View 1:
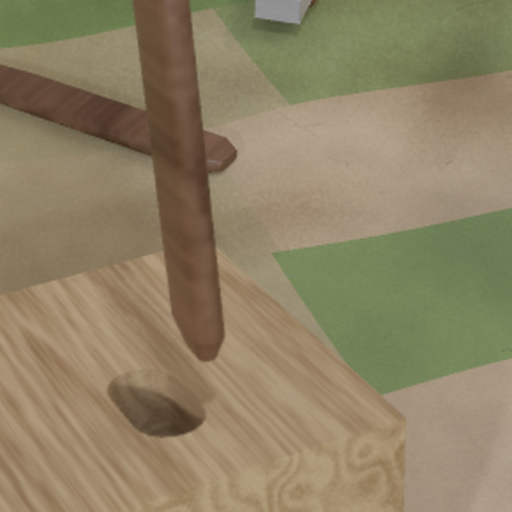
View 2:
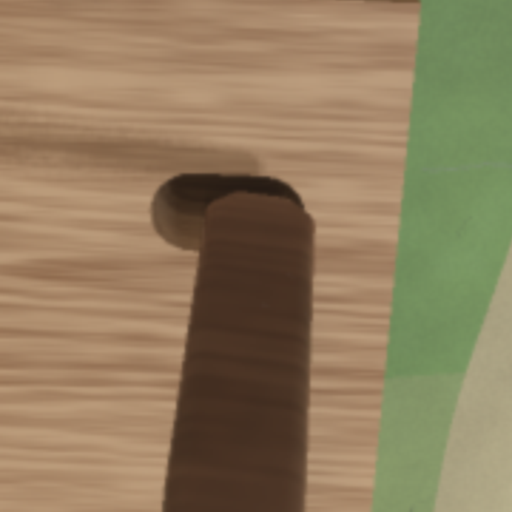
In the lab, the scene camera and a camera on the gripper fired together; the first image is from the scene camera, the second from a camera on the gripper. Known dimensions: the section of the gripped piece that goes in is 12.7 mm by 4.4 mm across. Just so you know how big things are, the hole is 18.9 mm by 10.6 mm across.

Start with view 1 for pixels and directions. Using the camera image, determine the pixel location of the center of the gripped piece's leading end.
(200, 349)
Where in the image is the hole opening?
(155, 402)
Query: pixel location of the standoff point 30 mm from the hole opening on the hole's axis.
(141, 211)
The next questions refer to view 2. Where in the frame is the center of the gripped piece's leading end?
(261, 204)
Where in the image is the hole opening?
(227, 213)
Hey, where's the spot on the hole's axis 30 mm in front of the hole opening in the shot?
(225, 338)
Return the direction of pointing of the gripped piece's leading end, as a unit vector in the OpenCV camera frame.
[0.03, -0.45, 0.89]
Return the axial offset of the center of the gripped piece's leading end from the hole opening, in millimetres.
8.9 mm
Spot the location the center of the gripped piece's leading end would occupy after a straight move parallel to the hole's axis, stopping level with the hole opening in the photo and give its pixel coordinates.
(260, 172)
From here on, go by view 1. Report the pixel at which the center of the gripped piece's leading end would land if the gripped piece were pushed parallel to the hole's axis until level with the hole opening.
(203, 403)
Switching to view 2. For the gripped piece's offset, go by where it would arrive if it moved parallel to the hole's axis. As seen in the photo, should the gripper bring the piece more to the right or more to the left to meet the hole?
It should bring it more to the left.
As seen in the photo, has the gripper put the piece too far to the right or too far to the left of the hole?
It has put it too far to the right.
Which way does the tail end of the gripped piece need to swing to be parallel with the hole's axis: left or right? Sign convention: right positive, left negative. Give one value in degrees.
+2.9
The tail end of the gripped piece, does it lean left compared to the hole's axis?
Yes
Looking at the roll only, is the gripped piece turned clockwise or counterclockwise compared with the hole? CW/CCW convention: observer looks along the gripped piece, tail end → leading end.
Clockwise
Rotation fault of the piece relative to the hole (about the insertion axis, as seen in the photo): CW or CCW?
CW
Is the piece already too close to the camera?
Yes
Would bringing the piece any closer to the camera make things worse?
Yes
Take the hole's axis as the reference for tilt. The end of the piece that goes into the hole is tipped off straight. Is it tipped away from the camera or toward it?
toward
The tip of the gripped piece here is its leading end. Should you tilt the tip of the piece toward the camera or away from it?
away
